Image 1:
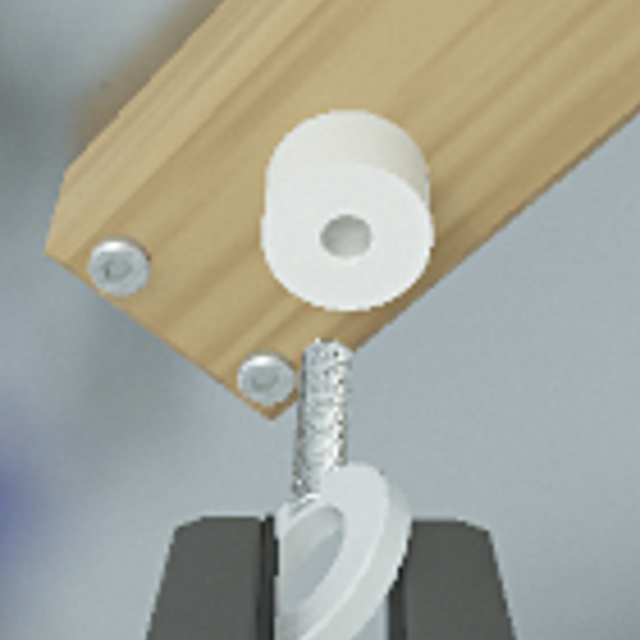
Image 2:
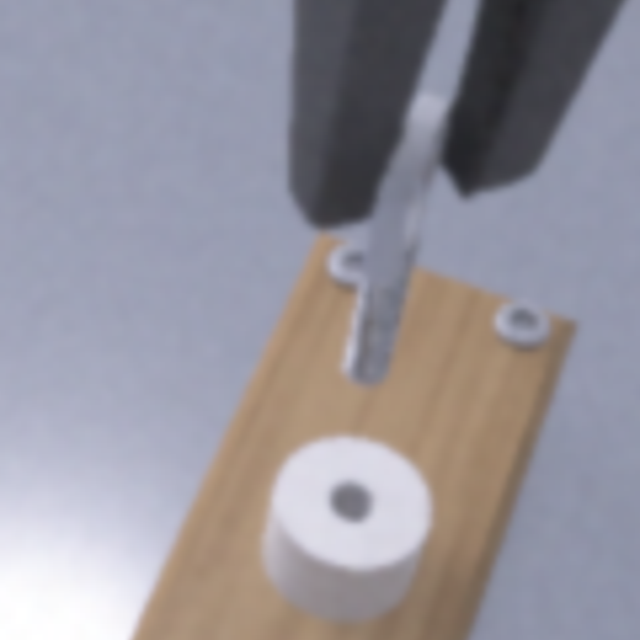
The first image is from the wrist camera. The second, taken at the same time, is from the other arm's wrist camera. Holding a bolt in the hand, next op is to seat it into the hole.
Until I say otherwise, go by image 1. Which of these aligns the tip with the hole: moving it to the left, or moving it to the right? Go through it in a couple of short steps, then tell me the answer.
Tip at (326, 358), hole at (347, 239)
Gap along the axis ≈ 19.2 mm
Pushed straight in, it lands at (330, 228)
Its miss has a component of 17.0 px to the left
Scale that way ≈ 11.48 px/mm
Offset = 17.0 / 11.48 = 1.5 mm
So: right
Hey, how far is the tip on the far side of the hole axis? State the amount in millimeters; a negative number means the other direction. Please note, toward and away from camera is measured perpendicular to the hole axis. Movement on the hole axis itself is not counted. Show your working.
Image 1: tip at (326, 358), hole at (347, 239)
Image 2: tip at (365, 370), hole at (353, 501)
Let g be the gap along the axis, d the offset away from image 1's camera, and s the offset to the right in image 1
s ≈ -1.5 mm
In image 1 it looks 9.1 mm out along the axis: 0.52 g + 0.85 d + 0.01 s = 9.1
In image 2 it looks 11.4 mm out along the axis: 0.6 g - 0.64 d + 0.48 s = 11.4
Solving: g = 19.1 mm, d = -1.0 mm
So: -1.0
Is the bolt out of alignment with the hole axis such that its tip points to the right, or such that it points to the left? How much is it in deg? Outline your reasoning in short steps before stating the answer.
Tip at (326, 358)
20 mm back along its center line: (316, 533)
If it were straight, that would be at (322, 531)
The difference has a component of 6.4 px to the left
At about 14.61 px/mm, that's 6.4 / 14.61 = 0.4 mm
Its tail end leans asin(0.4 / 20) = 1° that way, so its tip points to the right
So: right, 1°
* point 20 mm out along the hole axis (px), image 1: (345, 376)
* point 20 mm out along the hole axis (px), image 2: (387, 369)
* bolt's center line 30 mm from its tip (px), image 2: (419, 135)
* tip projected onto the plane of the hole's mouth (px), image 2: (334, 496)
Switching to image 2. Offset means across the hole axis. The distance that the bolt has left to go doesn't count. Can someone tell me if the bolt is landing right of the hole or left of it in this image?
It's landing left of it.
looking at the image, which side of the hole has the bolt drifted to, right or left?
left
